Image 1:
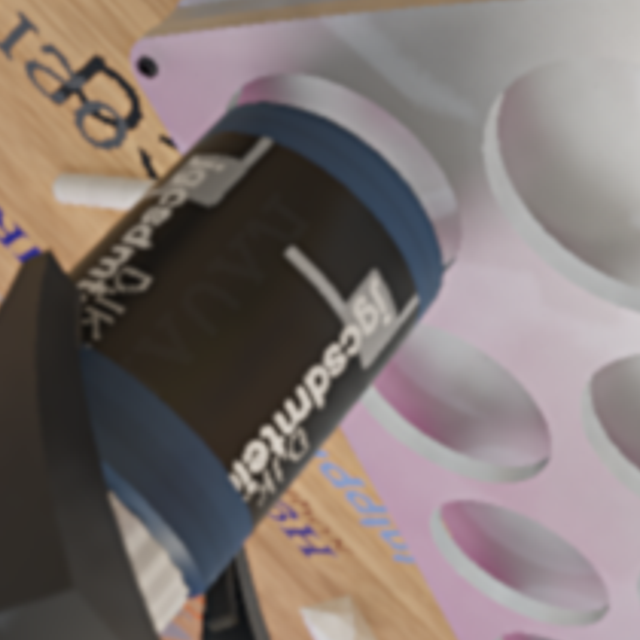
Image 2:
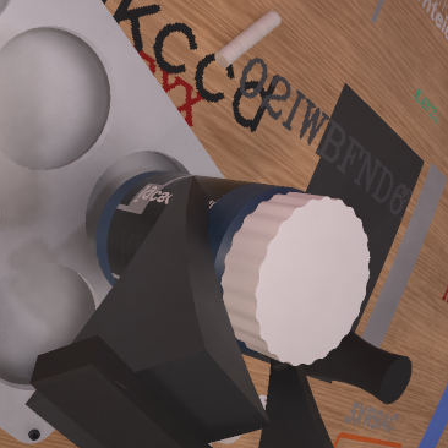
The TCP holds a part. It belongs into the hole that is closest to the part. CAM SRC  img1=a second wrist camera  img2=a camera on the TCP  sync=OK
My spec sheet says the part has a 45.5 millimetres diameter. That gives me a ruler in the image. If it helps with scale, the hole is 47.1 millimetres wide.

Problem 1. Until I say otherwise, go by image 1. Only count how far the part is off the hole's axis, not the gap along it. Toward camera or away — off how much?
5.6 mm toward the camera.
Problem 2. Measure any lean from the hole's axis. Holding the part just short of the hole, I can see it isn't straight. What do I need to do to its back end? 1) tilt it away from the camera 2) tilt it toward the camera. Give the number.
2
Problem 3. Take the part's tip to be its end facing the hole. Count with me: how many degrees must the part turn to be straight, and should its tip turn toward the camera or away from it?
3 degrees, away from the camera.
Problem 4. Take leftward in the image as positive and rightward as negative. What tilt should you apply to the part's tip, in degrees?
2°
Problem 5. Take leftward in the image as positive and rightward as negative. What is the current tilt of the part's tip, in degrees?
-2°
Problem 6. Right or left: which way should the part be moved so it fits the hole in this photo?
left
